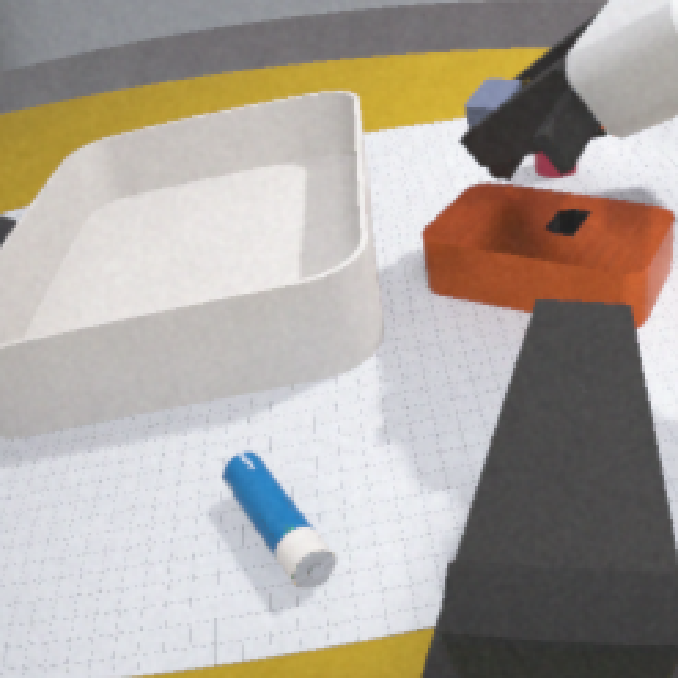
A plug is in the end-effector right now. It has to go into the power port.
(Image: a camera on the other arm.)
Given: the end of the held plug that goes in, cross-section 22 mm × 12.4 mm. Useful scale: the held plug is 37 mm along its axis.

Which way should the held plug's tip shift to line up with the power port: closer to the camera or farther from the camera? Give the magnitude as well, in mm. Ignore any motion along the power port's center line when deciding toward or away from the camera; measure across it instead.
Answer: Can't tell exactly from this view: probably between 39.0 mm closer and 28.0 mm closer. A closer look or another angle would help.

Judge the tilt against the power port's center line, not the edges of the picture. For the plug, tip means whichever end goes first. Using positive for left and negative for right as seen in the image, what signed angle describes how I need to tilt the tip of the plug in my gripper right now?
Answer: 7°

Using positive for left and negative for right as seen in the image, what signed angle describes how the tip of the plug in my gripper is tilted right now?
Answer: -7°

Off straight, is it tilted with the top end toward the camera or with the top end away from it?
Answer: Top toward
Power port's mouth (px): x=567, y=221
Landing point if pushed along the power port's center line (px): x=508, y=186
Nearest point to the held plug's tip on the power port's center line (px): x=566, y=197
